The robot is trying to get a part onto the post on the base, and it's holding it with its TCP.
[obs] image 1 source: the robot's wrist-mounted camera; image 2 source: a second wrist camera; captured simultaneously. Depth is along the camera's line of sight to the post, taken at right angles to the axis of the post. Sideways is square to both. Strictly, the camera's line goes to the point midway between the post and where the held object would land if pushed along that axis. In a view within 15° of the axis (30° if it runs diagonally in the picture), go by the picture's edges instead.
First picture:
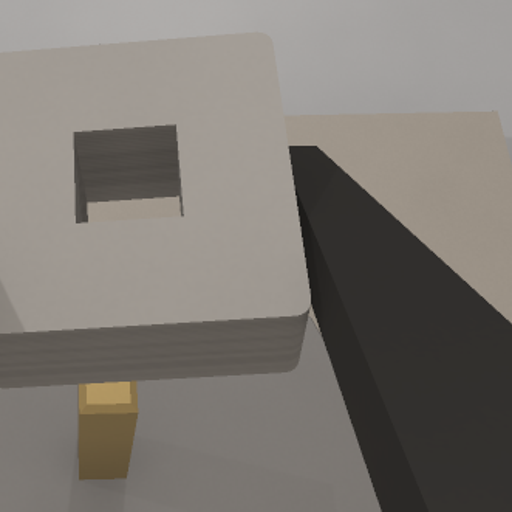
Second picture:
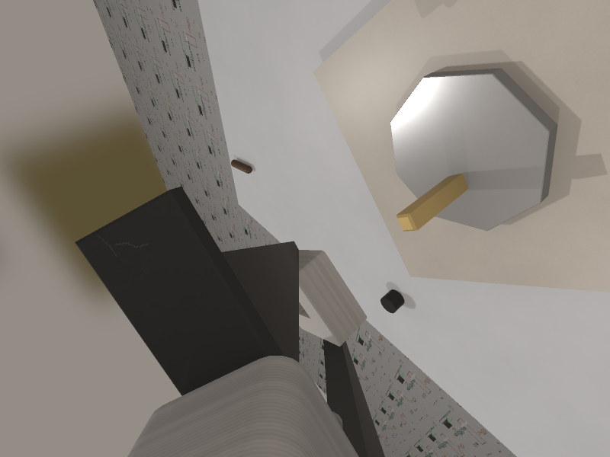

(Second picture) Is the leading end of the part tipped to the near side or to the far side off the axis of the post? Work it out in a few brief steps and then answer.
Leading end at [324, 281]
10 mm back along its center line: [309, 295]
If it were straight, that would be at [308, 293]
The difference has a component of 0.6 px to the far side
At about 0.78 px/mm, that's 0.6 / 0.78 = 0.8 mm
Its tail end leans asin(0.8 / 10) = 5° that way, so its leading end points to the near side
Answer: Near side
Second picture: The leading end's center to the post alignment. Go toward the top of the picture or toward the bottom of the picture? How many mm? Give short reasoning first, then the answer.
Leading end at [324, 281], post at [405, 223]
Gap along the axis ≈ 59.6 mm
Pushed straight on, it lands at [403, 220]
Its miss has a component of 3.6 px toward the top of the picture
Scale that way ≈ 1.85 px/mm
Offset = 3.6 / 1.85 = 1.9 mm
Answer: Down, 1.9 mm
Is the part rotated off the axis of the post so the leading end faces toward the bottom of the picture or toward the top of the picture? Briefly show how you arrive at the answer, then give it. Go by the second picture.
Leading end at [324, 281]
10 mm back along its center line: [309, 295]
If it were straight, that would be at [308, 293]
The difference has a component of 1.8 px toward the bottom of the picture
At about 2.21 px/mm, that's 1.8 / 2.21 = 0.8 mm
Its tail end leans asin(0.8 / 10) = 5° that way, so its leading end points toward the top of the picture
Answer: Up
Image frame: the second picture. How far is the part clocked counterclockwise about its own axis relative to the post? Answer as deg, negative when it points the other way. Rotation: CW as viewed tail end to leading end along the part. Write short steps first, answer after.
Across its leading end, its midline runs from [303, 249] to [344, 311]
Matched to the post, that would run from [303, 249] to [344, 311]
So it's rolled about 0°
Answer: 0
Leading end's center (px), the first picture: [135, 241]
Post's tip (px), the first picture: [107, 382]
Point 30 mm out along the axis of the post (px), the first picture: [112, 322]
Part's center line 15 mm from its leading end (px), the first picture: [128, 183]
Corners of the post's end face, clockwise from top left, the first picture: [85, 361], [128, 360], [130, 403], [86, 404]
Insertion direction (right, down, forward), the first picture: [0.00, 0.50, 0.87]
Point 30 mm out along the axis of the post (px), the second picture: [368, 252]
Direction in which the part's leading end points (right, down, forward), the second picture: [0.71, -0.58, 0.39]
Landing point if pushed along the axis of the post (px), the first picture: [119, 381]
